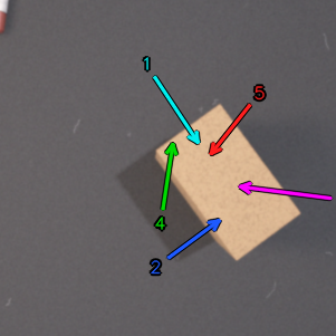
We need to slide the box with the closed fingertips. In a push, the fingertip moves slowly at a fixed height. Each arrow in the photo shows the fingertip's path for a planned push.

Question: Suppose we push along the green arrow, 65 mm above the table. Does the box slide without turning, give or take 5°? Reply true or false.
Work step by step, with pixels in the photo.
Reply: The push goes from (163, 208) to (172, 144).
In the photo, it goes mostly up.
The center of mass is at (217, 181). Projected to the push's height, it's at (224, 181).
The push's line passes left of the center of mass.
Pushing up, left of the center of mass, turns it clockwise.
Answer: false
